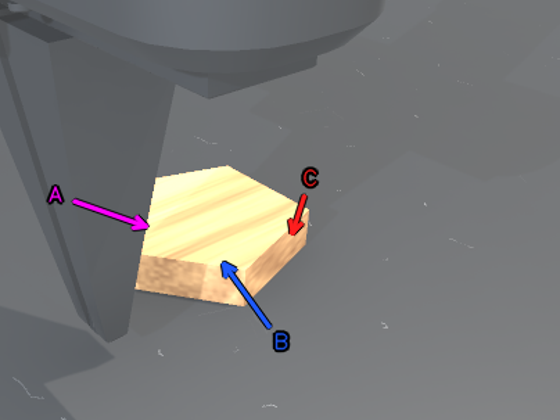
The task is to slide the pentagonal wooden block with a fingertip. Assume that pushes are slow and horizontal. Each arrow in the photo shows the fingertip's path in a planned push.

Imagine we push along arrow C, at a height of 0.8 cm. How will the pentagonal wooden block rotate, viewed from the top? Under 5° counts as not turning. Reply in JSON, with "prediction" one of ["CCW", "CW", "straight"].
{"prediction": "CW"}

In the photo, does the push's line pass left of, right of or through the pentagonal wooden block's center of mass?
Right of it

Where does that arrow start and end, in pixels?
From [304, 196] to [292, 232]
